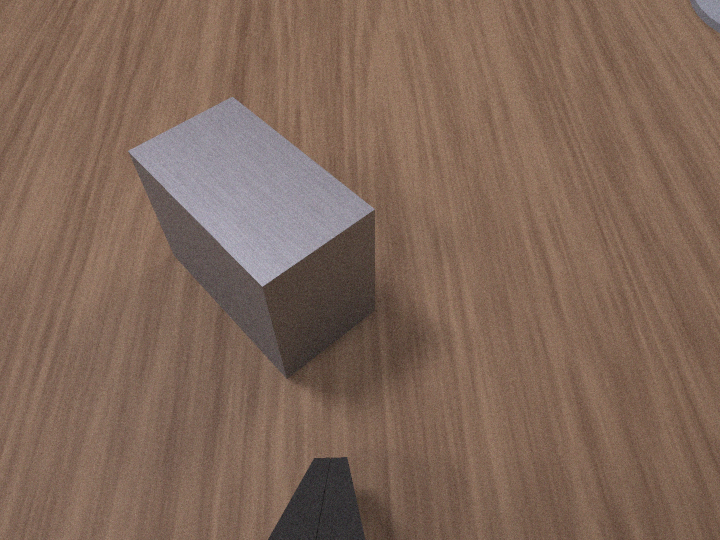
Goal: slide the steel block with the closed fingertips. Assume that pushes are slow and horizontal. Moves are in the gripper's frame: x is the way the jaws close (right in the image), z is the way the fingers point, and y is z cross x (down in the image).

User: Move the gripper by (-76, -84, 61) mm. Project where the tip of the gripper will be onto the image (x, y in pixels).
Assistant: (135, 217)

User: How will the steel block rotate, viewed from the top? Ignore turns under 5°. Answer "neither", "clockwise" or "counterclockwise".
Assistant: neither
